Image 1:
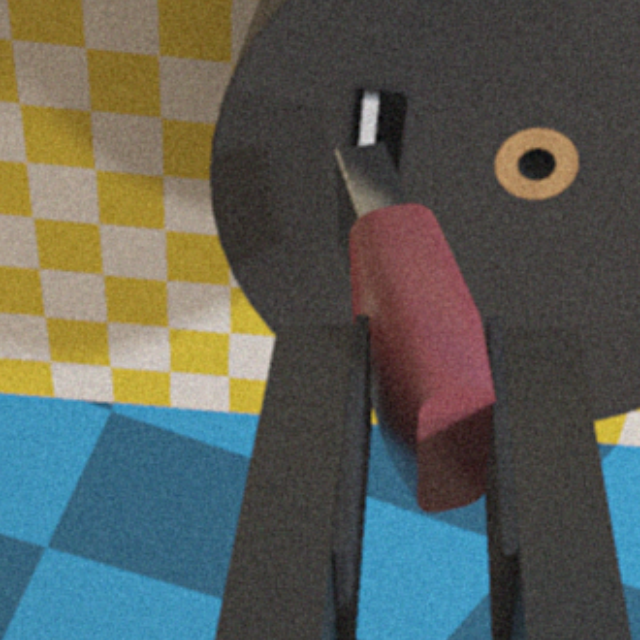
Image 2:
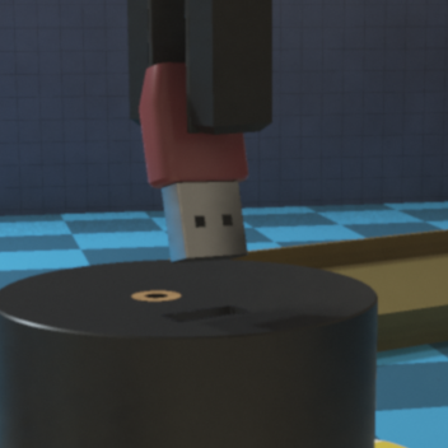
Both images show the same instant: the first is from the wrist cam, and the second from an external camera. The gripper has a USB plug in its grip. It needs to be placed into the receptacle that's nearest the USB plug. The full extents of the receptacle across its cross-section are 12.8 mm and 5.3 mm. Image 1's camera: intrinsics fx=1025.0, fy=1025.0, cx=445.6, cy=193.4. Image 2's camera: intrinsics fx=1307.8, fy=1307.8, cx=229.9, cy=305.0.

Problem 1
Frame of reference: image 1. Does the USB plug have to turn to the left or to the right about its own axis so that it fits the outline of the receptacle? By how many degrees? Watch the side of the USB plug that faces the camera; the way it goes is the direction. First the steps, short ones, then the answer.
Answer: Across its tip, its midline runs from (336, 201) to (384, 194)
Matched to the receptacle, that would run from (336, 199) to (384, 196)
So it's rolled about 6° to the left
Answer: 6° right
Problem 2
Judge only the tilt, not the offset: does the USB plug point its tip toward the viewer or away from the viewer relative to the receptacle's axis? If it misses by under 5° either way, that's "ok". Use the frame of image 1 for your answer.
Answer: ok
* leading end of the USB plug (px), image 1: (360, 197)
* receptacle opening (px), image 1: (375, 147)
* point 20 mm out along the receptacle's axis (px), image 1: (363, 271)
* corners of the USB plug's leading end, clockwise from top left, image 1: (334, 146), (383, 140), (384, 244), (338, 251)
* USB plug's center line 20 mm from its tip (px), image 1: (416, 349)
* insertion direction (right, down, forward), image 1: [-0.01, -0.55, 0.83]
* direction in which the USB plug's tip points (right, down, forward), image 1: [-0.28, -0.58, 0.77]
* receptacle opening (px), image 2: (206, 313)
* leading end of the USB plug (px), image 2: (210, 259)
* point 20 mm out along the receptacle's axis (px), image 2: (205, 187)
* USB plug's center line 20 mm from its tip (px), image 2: (193, 132)
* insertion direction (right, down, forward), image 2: [0.00, 0.98, 0.21]
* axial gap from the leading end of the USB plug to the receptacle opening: 8.8 mm
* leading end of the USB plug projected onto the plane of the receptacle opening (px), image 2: (210, 314)
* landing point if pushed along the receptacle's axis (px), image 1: (366, 148)
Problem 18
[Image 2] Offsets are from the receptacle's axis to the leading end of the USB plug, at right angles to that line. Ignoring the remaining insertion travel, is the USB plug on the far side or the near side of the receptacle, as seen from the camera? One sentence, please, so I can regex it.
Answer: It is on the near side.
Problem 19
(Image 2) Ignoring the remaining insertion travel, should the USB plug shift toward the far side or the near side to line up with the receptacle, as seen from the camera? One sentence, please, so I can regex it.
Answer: It should shift toward the far side.
